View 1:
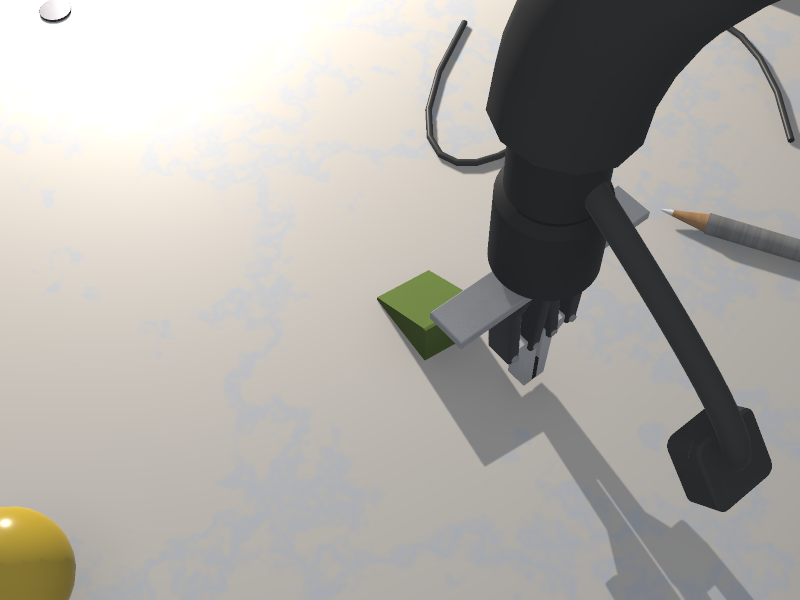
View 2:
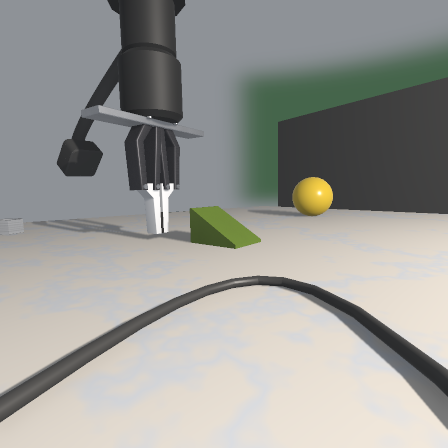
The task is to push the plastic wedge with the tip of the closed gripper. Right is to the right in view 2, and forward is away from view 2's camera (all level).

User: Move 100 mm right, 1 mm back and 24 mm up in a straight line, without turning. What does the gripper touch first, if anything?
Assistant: The plastic wedge
